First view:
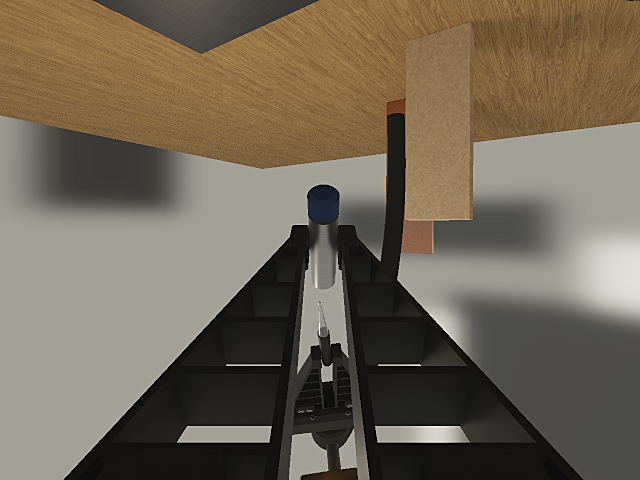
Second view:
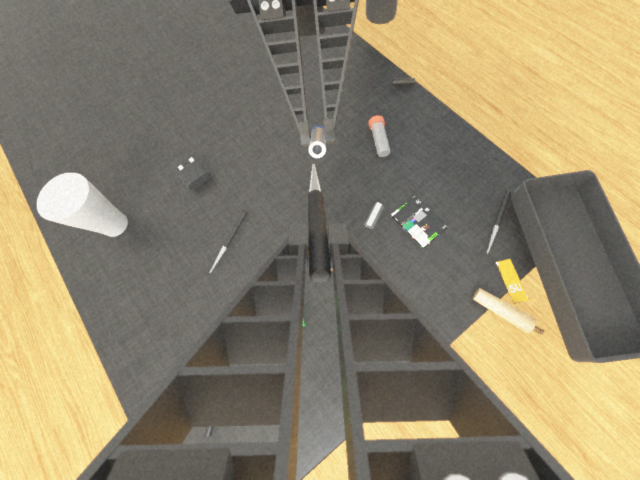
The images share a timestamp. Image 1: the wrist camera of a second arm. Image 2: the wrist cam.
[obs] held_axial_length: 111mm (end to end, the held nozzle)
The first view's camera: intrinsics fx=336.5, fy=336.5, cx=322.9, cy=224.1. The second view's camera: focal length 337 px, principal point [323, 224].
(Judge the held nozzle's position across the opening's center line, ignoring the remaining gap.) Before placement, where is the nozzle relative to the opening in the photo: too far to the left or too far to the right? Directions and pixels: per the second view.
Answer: It's too far to the left.
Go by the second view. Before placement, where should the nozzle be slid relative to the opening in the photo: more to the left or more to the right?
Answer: It should be slid more to the right.
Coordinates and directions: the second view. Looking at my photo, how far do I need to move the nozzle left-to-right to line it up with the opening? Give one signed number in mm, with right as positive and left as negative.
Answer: +2 mm
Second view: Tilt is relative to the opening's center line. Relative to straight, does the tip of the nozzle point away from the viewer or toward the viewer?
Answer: toward
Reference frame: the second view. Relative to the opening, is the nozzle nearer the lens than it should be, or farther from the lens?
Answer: Farther
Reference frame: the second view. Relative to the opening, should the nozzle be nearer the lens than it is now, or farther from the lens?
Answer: Nearer
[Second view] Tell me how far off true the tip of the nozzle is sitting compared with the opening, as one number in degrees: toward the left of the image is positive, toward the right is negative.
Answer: 3°
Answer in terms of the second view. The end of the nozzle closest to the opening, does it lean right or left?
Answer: It leans left.
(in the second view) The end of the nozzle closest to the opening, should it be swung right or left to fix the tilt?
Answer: It should be swung right.
